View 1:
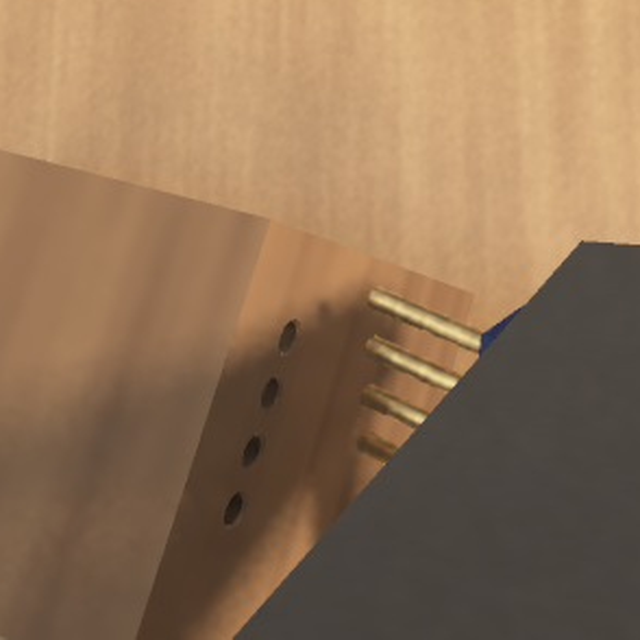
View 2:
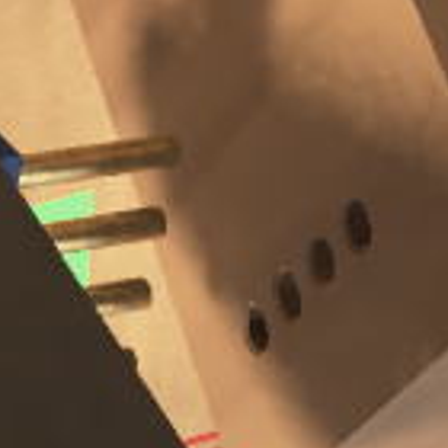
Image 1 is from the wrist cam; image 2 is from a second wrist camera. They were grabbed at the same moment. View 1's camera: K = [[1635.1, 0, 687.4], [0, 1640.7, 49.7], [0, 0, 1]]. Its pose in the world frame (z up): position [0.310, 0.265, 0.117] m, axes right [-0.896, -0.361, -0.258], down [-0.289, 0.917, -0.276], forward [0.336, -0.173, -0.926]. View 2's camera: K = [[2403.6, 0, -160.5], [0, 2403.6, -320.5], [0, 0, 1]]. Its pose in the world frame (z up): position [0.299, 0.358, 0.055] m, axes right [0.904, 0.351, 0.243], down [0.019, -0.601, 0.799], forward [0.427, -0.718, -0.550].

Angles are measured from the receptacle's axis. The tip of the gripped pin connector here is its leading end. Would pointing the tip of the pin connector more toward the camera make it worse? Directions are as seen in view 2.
No
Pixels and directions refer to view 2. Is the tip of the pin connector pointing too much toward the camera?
No
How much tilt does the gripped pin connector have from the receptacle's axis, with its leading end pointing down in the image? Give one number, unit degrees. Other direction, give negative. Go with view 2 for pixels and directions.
-1.0
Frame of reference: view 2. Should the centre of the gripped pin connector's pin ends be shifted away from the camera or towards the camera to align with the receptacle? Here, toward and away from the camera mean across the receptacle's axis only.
towards
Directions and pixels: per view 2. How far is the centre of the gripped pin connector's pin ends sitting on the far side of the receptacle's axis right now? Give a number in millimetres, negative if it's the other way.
5.5
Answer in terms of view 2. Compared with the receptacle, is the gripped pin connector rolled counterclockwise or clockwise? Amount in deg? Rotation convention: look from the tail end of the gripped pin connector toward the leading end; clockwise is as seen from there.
counterclockwise, 33.3 deg
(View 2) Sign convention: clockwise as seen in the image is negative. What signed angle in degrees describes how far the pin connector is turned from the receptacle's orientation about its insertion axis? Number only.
33.3
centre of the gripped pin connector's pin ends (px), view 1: (369,370)
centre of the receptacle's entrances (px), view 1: (263,423)
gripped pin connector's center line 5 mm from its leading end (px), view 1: (434,400)
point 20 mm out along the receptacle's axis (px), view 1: (562,514)
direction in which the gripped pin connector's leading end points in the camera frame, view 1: [-0.87, -0.28, 0.40]
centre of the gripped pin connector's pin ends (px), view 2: (150,257)
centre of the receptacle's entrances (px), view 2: (302,279)
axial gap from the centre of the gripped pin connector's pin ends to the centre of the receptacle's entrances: 4.0 mm
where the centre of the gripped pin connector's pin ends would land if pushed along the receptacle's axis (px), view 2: (232,245)
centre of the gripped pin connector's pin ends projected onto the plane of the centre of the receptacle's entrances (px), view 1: (314,354)
